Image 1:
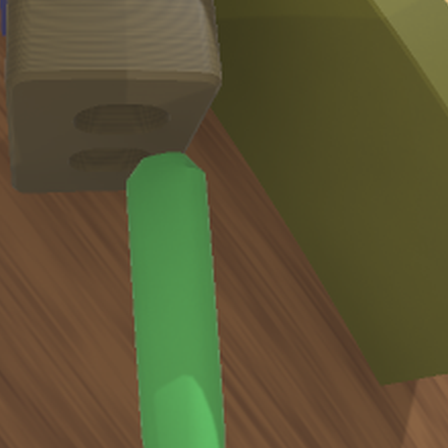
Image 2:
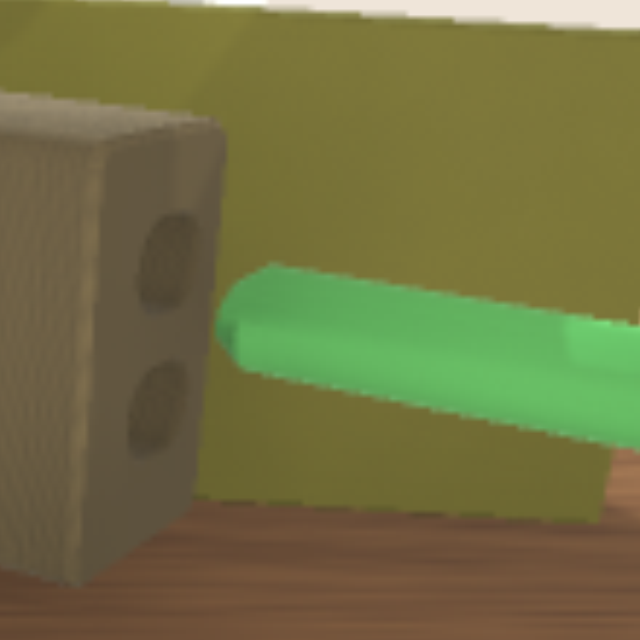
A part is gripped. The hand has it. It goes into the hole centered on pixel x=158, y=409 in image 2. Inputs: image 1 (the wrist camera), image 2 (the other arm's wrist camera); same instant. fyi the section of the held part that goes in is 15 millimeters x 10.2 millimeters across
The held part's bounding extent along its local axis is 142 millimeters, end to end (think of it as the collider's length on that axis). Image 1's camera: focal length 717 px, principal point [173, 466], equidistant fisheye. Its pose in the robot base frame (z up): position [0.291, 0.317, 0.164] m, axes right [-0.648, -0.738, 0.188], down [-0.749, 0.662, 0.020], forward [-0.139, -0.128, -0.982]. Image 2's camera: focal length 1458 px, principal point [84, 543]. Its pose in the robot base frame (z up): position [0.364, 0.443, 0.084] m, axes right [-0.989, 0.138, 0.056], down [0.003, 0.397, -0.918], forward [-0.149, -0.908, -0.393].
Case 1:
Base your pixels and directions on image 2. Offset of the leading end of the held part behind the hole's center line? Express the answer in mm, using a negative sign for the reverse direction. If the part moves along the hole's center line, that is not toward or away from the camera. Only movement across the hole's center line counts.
4.7

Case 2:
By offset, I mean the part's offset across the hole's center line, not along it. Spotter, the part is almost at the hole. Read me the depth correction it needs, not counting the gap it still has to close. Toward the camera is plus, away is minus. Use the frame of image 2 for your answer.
+4.7 mm

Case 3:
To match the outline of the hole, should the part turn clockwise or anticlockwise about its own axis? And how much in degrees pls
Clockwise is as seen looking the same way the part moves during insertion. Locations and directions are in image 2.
31.4 deg clockwise

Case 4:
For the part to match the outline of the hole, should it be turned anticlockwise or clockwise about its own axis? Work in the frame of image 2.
clockwise
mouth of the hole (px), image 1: [110, 160]
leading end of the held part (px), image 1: [164, 160]
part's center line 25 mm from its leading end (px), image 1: [173, 288]
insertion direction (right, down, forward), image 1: [-0.07, -1.00, -0.03]
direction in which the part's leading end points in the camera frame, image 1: [-0.07, -1.00, -0.03]
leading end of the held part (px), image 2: [230, 312]
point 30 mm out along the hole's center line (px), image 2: [383, 459]
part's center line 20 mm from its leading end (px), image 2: [380, 339]
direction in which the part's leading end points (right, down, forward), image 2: [-0.87, -0.24, 0.43]
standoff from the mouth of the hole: 5.0 mm
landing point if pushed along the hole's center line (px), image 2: [195, 305]
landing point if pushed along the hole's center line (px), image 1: [162, 136]

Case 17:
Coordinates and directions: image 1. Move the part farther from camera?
Yes

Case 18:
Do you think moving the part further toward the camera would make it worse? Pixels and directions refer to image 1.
Yes
